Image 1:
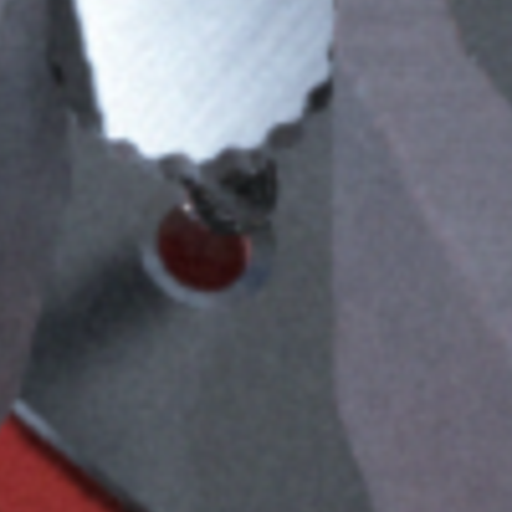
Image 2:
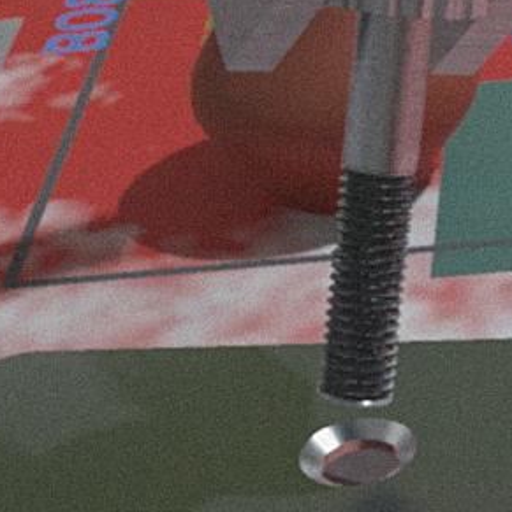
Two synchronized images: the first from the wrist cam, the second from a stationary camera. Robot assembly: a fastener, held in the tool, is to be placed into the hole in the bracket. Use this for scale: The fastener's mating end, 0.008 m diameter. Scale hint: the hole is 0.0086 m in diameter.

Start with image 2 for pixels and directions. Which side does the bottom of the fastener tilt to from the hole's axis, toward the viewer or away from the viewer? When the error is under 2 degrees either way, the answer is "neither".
toward
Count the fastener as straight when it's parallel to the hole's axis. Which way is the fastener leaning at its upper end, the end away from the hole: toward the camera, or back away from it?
Back away from it
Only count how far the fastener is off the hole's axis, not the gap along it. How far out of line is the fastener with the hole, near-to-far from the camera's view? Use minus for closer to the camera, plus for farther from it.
-2 mm
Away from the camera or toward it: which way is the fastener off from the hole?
toward
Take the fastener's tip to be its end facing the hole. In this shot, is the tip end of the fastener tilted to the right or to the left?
It's tilted to the left.
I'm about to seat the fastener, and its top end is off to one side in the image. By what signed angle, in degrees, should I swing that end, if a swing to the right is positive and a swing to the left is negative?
-15.0°
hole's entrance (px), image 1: (207, 241)
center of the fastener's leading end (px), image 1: (232, 192)
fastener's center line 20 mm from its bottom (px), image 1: (218, 129)
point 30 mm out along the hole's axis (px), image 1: (314, 109)
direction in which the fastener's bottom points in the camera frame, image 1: [0.00, 0.32, 0.95]
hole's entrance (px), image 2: (358, 451)
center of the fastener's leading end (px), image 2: (354, 396)
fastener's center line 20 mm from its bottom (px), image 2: (374, 208)
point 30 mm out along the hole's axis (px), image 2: (316, 202)
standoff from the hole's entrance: 8 mm
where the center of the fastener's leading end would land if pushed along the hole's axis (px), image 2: (364, 458)
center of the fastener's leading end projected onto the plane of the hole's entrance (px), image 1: (207, 223)
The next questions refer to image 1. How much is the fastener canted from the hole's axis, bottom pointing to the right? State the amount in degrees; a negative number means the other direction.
18.9
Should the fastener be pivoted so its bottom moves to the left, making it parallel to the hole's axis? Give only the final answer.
yes
